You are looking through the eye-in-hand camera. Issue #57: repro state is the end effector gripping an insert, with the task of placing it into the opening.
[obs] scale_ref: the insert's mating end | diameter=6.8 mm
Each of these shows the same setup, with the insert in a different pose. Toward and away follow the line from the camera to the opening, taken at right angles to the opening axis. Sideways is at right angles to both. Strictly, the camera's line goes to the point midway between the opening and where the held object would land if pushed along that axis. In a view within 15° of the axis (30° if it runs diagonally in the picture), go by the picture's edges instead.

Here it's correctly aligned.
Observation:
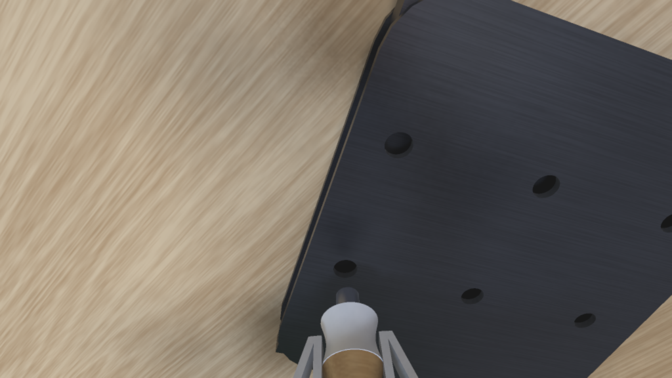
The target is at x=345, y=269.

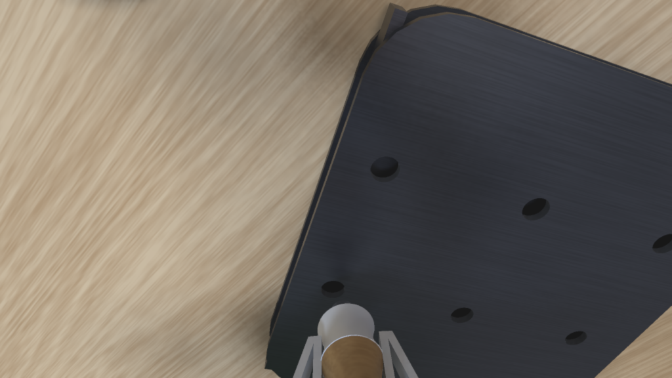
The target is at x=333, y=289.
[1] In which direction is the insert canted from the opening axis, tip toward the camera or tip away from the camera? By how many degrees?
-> Away, 18.2°
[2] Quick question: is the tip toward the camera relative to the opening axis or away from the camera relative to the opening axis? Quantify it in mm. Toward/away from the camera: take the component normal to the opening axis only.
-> Away, 1 mm
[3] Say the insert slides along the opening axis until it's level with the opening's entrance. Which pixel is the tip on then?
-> x=341, y=290

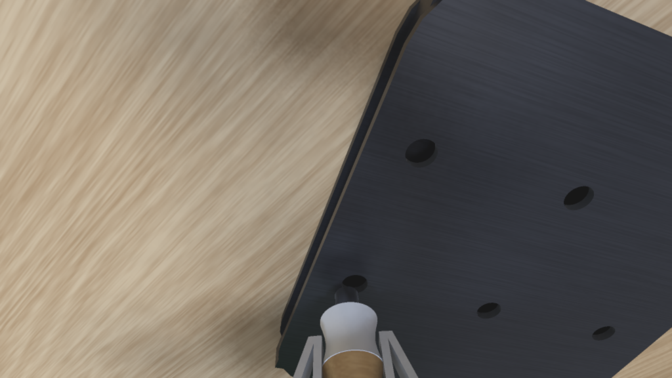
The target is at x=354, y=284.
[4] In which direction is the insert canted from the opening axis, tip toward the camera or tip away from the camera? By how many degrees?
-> Away, 1.2°
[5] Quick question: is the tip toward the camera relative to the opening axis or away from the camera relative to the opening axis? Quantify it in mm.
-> Away, 3 mm
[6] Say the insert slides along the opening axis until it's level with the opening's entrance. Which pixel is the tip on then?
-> x=346, y=293

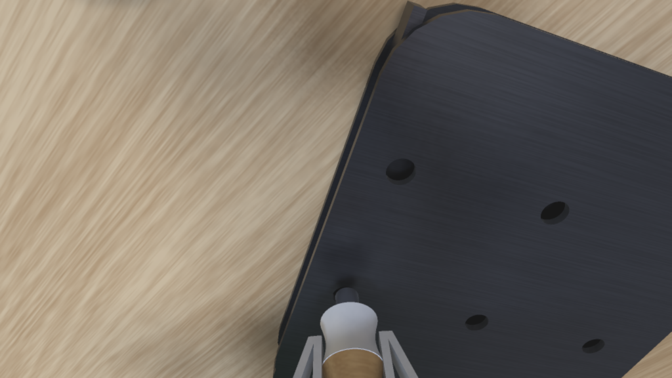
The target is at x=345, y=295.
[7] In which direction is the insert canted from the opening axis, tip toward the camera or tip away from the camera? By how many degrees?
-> Away, 0.5°
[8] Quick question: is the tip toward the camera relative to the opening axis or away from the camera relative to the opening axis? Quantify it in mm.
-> Toward, 3 mm
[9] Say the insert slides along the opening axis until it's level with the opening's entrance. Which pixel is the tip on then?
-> x=346, y=288

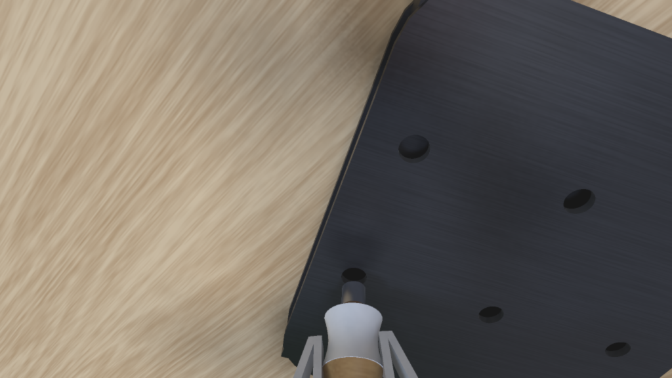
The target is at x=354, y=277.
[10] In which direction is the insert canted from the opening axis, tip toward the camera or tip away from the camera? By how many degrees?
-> Toward, 9.7°
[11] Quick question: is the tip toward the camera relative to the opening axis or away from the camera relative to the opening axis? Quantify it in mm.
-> 0 mm
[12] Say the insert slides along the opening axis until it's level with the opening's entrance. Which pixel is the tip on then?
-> x=354, y=276

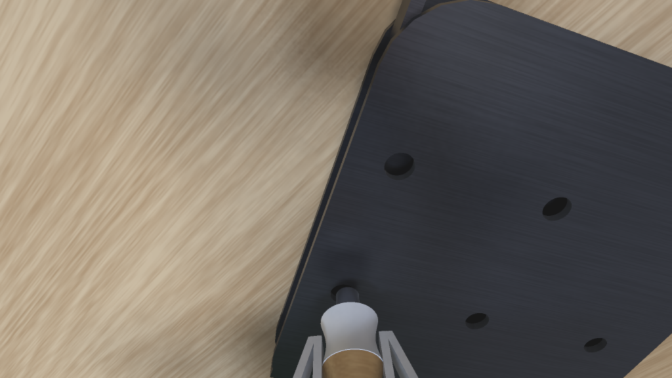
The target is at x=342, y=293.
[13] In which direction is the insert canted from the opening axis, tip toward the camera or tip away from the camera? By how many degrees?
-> 0.0°
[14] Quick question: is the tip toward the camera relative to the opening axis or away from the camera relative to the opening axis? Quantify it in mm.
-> Toward, 1 mm
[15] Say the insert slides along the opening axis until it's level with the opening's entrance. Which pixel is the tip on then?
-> x=347, y=290

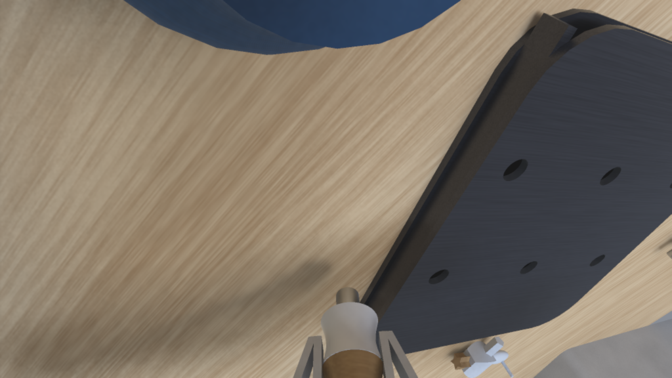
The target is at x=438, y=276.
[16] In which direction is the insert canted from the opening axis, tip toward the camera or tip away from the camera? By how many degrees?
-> Away, 18.2°
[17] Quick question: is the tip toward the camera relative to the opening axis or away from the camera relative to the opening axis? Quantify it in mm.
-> Toward, 21 mm
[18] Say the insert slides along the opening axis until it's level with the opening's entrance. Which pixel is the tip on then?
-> x=345, y=291

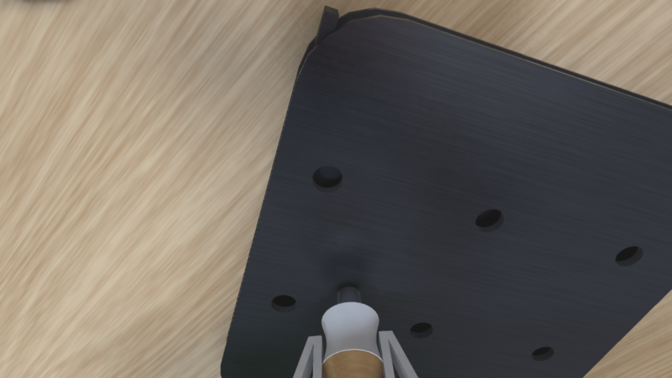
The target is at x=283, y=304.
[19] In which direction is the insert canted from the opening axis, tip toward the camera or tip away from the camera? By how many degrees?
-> Toward, 0.7°
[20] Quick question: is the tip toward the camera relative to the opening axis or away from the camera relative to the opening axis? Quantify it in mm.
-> Toward, 5 mm
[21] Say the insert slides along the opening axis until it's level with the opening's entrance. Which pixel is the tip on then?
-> x=348, y=292
